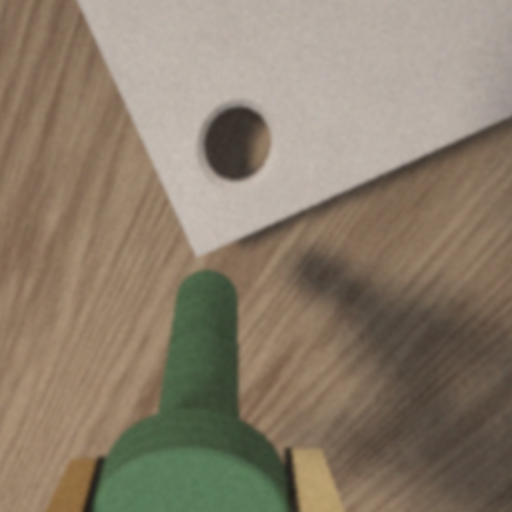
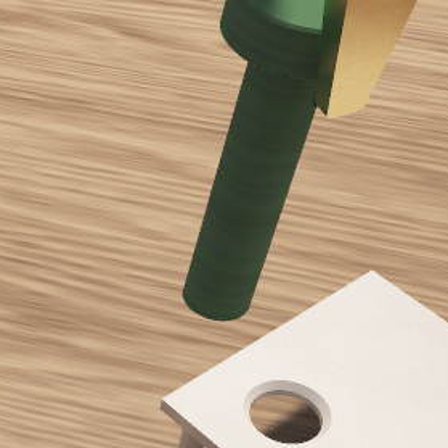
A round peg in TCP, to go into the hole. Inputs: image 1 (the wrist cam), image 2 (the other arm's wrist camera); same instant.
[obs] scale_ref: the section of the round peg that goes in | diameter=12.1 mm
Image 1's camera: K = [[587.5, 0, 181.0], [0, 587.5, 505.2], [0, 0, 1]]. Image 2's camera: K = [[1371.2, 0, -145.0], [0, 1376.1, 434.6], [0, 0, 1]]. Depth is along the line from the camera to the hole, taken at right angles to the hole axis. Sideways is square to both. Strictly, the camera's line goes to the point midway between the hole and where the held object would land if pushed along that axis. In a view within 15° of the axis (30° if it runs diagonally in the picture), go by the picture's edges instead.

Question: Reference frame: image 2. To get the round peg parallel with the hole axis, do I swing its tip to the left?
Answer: No
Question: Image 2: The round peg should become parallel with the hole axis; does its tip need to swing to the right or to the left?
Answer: Right
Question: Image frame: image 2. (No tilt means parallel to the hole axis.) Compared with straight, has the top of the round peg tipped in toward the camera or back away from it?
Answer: It has tipped 2 degrees back away from the camera.
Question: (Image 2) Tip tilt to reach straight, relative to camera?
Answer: 2° away from the camera.
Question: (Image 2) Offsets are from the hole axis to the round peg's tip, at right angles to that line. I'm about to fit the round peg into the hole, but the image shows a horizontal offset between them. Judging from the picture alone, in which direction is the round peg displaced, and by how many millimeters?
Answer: Left, 18.1 mm.
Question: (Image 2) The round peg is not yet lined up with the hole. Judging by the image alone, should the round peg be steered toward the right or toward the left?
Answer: Toward the right
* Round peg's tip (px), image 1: [206, 300]
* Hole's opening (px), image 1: [237, 148]
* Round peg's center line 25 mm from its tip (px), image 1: [202, 367]
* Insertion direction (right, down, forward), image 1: [0.05, -0.73, 0.68]
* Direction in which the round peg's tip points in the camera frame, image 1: [0.06, -0.69, 0.72]
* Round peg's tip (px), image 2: [216, 297]
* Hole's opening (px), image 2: [287, 411]
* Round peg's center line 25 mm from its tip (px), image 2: [250, 186]
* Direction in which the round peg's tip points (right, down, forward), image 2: [-0.03, 0.67, 0.75]
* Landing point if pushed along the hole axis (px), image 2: [189, 406]
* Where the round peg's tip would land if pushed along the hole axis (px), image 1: [209, 237]
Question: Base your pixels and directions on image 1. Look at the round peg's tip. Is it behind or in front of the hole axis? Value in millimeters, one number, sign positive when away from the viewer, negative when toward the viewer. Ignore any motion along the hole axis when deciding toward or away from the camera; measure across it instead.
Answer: 17.9
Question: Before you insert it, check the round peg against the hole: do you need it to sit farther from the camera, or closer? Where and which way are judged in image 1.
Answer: Closer
